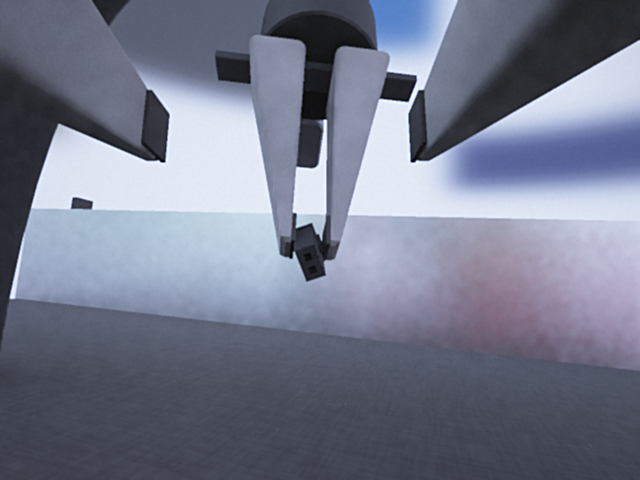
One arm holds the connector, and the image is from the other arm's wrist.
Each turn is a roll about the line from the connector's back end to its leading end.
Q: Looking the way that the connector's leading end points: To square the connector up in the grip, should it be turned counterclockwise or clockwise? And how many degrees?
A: 25 deg counterclockwise
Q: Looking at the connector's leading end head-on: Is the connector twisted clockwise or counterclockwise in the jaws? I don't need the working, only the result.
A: Counterclockwise
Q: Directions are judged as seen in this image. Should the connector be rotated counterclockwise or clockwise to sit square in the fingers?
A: Clockwise
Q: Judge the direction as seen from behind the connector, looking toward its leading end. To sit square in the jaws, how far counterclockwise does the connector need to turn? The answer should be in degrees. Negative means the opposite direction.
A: 25
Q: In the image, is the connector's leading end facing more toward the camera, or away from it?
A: Toward
